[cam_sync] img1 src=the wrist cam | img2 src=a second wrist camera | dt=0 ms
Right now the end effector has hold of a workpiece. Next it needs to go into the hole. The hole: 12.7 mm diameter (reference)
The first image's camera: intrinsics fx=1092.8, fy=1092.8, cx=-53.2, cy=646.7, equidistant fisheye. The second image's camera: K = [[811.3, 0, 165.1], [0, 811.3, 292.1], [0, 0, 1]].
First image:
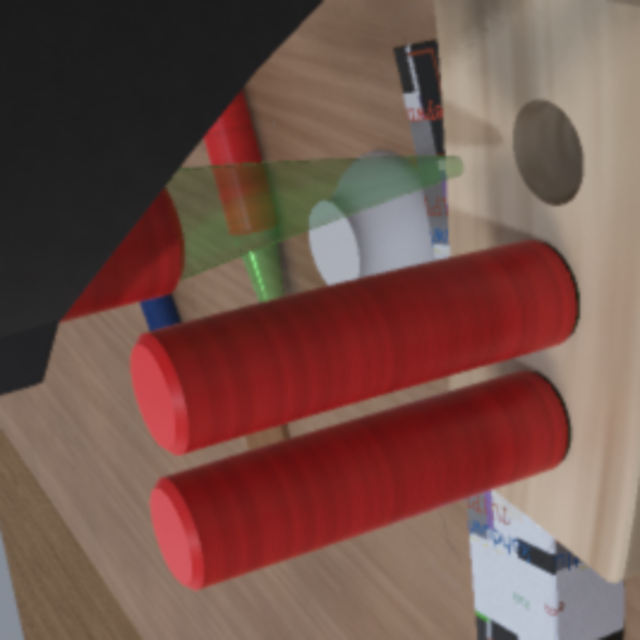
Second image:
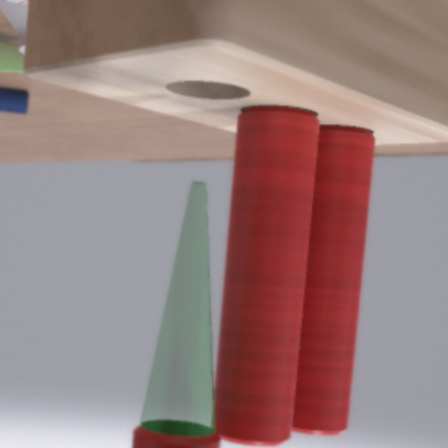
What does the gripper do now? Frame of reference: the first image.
It's lined up and straight, so slide it straight in.
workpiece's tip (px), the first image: (457, 165)
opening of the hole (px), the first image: (547, 152)
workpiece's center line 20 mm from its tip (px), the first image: (306, 194)
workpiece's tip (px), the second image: (198, 182)
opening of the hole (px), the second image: (208, 90)
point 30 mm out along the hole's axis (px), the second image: (190, 291)
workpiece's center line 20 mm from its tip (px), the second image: (187, 316)
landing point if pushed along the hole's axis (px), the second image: (206, 90)
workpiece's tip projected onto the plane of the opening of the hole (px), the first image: (546, 150)
